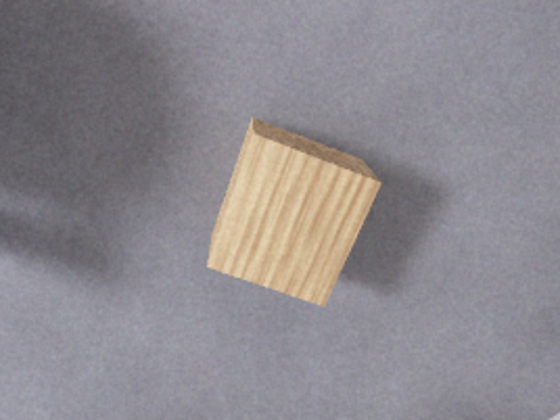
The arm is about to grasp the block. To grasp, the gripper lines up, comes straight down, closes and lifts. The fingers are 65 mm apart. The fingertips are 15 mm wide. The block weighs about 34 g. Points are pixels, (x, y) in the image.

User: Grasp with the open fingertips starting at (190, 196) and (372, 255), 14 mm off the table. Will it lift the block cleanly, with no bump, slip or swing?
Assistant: Yes.
